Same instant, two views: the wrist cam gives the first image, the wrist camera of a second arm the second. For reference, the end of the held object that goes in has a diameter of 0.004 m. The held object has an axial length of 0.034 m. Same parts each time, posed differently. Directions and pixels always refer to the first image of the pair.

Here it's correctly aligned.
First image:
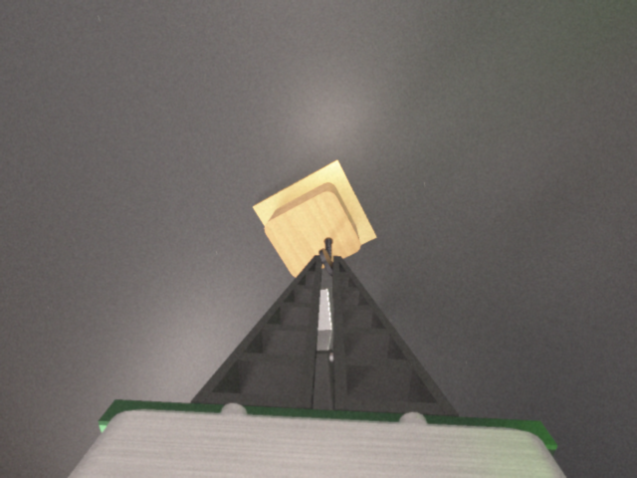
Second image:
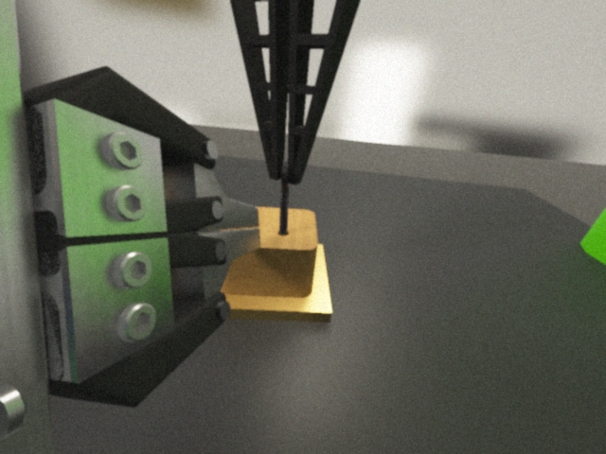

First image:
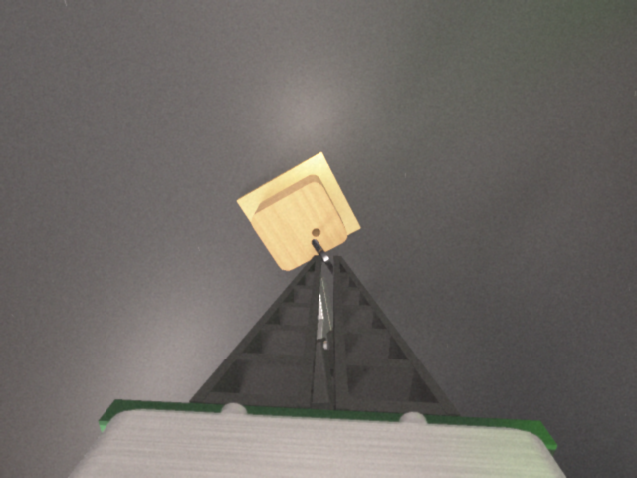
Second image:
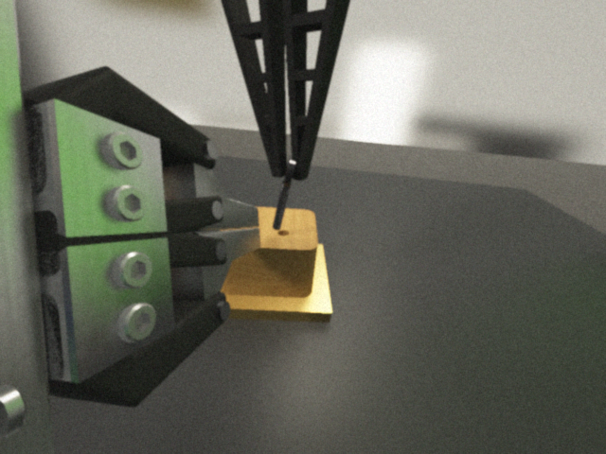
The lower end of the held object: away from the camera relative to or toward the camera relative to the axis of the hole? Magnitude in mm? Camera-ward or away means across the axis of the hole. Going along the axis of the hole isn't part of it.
Away, 4 mm

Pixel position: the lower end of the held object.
[314, 241]

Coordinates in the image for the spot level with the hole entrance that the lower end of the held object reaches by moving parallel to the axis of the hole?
[313, 239]

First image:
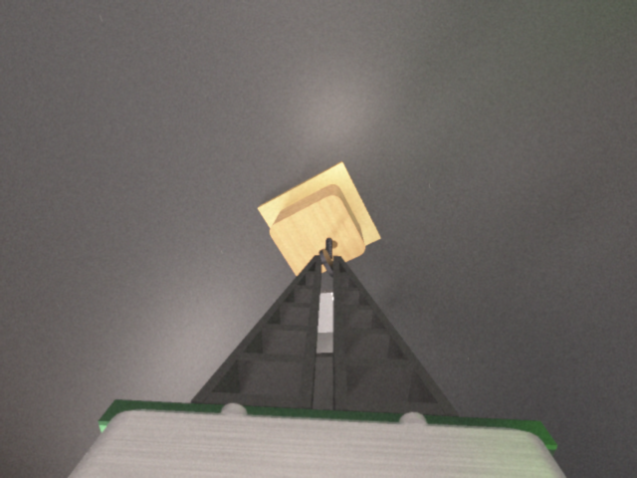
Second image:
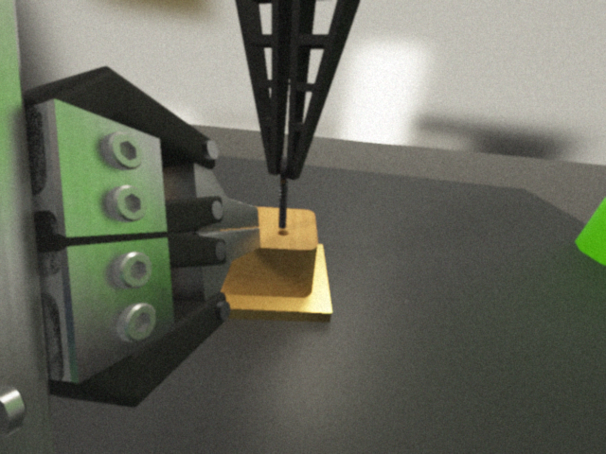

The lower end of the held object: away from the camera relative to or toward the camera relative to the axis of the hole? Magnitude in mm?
Toward, 3 mm

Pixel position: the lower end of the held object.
[329, 240]

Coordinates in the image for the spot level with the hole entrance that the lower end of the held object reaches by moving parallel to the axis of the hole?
[329, 239]

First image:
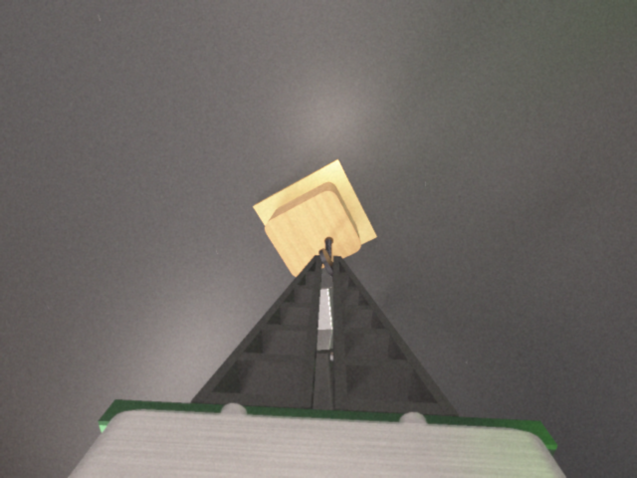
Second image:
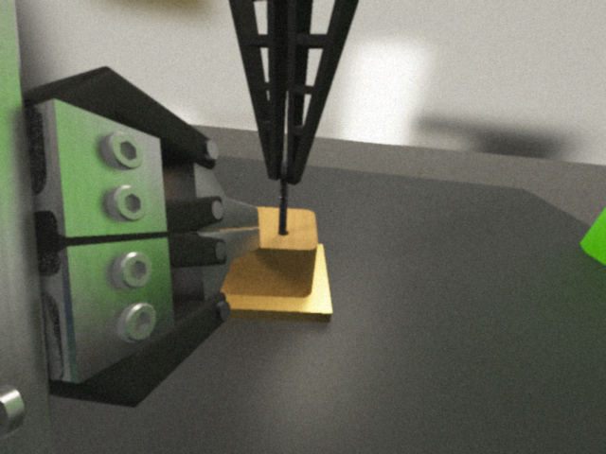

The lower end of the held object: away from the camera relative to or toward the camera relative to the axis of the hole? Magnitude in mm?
0 mm

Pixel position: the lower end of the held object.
[328, 241]

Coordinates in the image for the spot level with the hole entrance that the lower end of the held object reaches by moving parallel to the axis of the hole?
[328, 241]

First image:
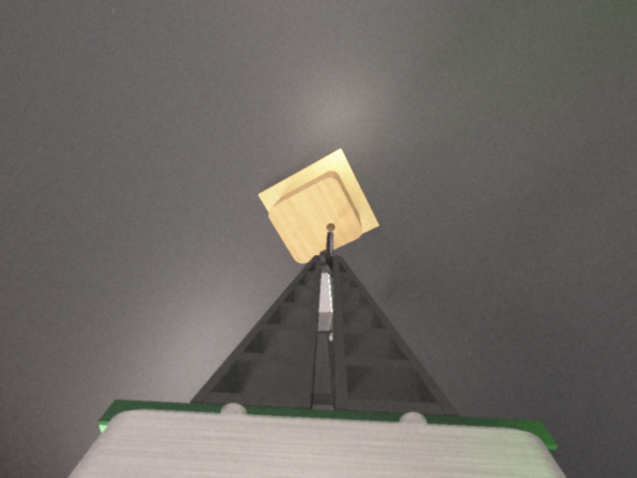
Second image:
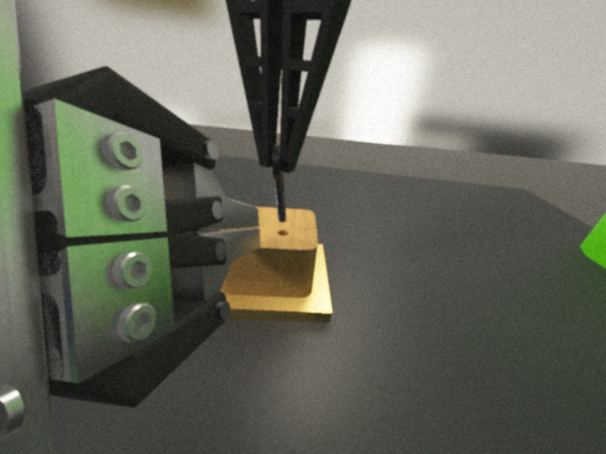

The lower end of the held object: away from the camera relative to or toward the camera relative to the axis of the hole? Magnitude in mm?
Away, 1 mm

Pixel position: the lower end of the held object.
[330, 233]

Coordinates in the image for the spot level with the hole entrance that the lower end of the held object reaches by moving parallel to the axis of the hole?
[330, 229]
